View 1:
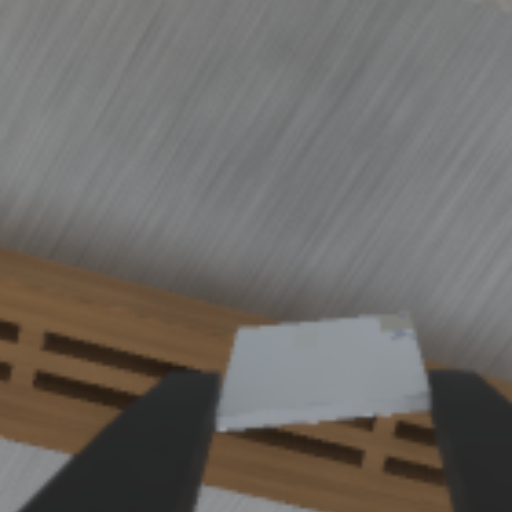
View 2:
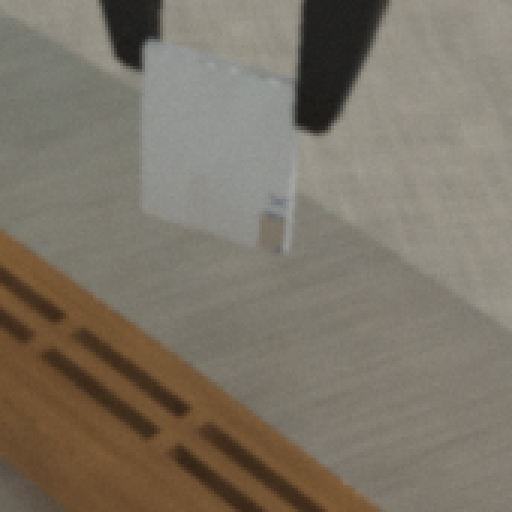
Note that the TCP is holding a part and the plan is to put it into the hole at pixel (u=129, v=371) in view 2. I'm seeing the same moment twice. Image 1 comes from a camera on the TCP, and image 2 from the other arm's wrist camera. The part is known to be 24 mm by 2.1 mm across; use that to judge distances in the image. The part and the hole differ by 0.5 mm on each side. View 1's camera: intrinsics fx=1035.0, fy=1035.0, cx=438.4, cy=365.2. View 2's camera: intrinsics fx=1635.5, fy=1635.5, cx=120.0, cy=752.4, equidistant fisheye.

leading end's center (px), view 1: (324, 327)
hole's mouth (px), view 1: (300, 404)
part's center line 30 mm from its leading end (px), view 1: (325, 406)
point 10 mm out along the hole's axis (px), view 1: (299, 428)
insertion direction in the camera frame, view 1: [-0.10, -0.33, 0.94]
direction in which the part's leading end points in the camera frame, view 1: [-0.10, -0.33, 0.94]
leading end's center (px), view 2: (214, 230)
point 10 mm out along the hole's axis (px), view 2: (129, 325)
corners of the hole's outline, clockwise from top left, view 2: (68, 335), (83, 326), (193, 408), (178, 418)
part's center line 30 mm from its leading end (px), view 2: (222, 73)
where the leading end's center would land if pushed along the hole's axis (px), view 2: (210, 311)
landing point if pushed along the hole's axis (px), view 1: (324, 293)
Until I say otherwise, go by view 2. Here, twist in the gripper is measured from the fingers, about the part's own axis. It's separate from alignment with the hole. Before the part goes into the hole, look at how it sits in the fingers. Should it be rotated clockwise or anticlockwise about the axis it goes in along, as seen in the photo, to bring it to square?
It should be rotated clockwise.
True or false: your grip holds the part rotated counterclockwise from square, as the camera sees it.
True
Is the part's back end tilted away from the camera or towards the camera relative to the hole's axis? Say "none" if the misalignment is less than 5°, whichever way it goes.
none
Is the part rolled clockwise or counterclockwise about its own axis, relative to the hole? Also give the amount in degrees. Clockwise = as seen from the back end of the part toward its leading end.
counterclockwise, 21.3°
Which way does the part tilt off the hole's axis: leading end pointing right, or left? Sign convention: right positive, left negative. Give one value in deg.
0.0
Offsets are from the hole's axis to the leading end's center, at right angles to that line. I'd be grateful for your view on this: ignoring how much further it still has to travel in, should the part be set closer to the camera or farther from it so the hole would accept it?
closer
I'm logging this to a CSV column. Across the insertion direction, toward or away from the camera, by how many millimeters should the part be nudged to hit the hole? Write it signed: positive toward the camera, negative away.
14
